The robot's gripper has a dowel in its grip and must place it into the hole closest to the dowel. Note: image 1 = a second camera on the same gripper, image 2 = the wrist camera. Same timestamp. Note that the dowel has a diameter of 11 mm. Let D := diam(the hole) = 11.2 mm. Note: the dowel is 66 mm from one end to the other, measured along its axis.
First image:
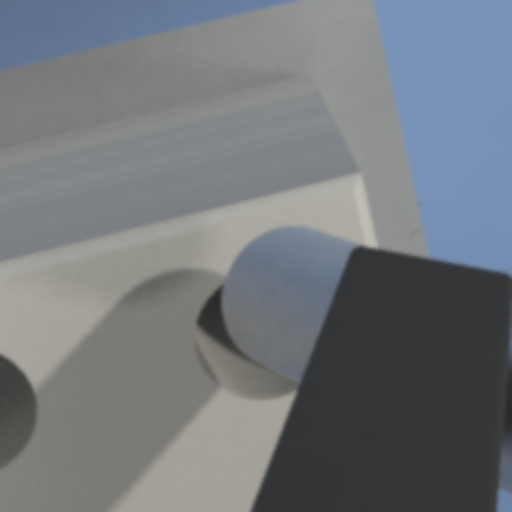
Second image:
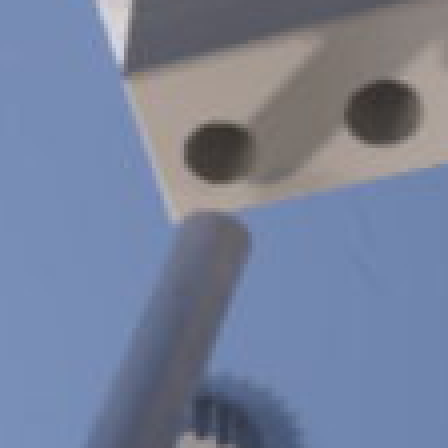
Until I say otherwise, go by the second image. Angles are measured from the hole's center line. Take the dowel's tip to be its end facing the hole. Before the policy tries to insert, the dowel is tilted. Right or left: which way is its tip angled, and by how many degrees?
Right, 14 degrees

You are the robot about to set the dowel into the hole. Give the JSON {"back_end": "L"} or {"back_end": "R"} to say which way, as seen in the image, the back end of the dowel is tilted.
{"back_end": "L"}

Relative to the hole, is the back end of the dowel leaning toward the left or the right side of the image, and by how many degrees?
Toward the left side, 14 degrees

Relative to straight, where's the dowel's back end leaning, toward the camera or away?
It's leaning away from the camera.

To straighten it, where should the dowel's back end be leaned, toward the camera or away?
It should be leaned toward the camera.

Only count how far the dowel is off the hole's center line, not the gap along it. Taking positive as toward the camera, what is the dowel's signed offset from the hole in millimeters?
-7.0 mm

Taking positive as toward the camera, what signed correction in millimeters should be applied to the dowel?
+7.0 mm

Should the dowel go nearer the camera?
Yes
